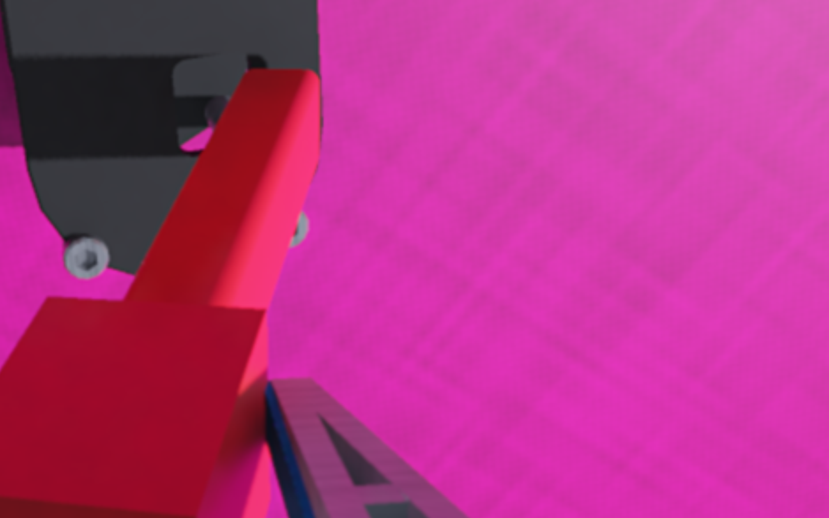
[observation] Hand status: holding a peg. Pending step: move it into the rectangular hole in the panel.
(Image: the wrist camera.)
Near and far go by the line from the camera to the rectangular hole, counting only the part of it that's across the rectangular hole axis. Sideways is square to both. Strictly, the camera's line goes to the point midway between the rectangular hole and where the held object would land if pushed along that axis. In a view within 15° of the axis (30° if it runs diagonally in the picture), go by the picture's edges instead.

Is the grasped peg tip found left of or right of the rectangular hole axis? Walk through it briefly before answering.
Leading end at (280, 117), rectangular hole at (214, 105)
Gap along the axis ≈ 3.8 mm
Pushed straight in, it lands at (273, 106)
Its miss has a component of 50.3 px right
Scale that way ≈ 8.7 px/mm
Offset = 50.3 / 8.7 = 5.8 mm
So: Right

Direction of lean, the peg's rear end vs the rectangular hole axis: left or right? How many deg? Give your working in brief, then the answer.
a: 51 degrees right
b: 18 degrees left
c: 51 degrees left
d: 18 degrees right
Leading end at (280, 117)
50 mm back along its center line: (194, 318)
If it were straight, that would be at (417, 325)
The difference has a component of 187.3 px left
At about 12.07 px/mm, that's 187.3 / 12.07 = 15.5 mm
Its rear end leans asin(15.5 / 50) = 18° that way, so its leading end points right
So: b

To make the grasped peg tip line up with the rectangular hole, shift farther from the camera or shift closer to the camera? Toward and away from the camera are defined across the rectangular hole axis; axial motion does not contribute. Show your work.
Leading end at (280, 117), rectangular hole at (214, 105)
Gap along the axis ≈ 3.8 mm
Pushed straight in, it lands at (273, 106)
Its miss has a component of 31.2 px farther from the camera
Scale that way ≈ 7.86 px/mm
Offset = 31.2 / 7.86 = 4.0 mm
So: Closer
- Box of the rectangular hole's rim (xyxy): [171, 49, 256, 159]
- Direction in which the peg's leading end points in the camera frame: [0.29, -0.44, 0.85]
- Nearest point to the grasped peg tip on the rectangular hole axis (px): (220, 116)
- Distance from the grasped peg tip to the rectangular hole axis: 7.0 mm
